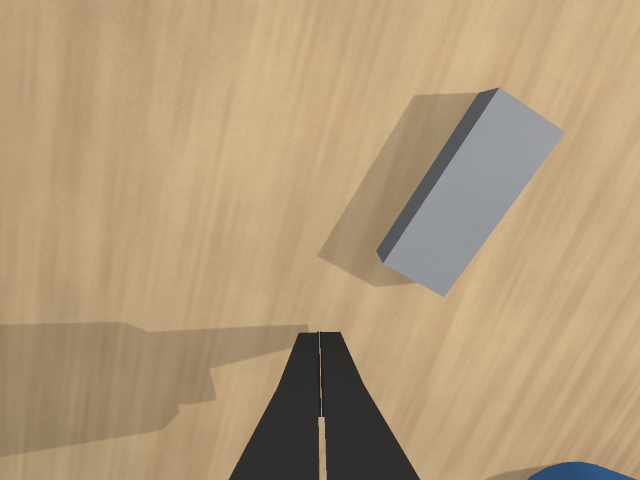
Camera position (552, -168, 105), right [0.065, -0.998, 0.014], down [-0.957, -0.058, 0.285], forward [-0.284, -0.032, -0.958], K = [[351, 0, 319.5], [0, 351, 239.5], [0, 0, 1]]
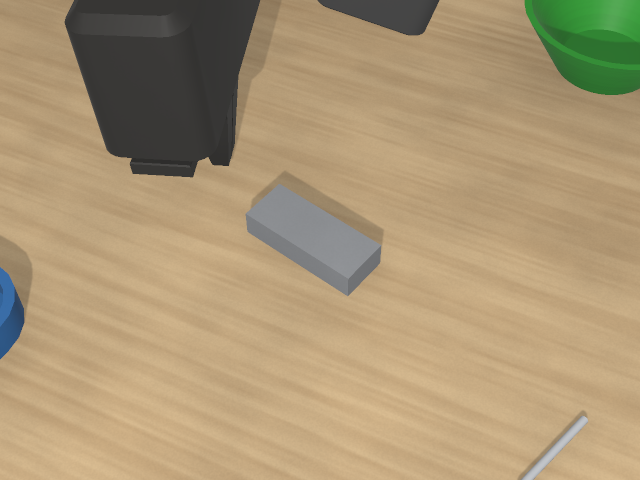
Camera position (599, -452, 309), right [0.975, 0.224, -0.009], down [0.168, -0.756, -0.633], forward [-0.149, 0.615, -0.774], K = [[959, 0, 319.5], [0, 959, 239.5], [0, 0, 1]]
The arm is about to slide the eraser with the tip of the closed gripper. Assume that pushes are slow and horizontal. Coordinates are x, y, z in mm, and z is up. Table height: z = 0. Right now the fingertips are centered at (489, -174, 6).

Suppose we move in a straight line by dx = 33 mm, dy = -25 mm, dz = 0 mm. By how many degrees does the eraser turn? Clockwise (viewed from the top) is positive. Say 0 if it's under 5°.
0
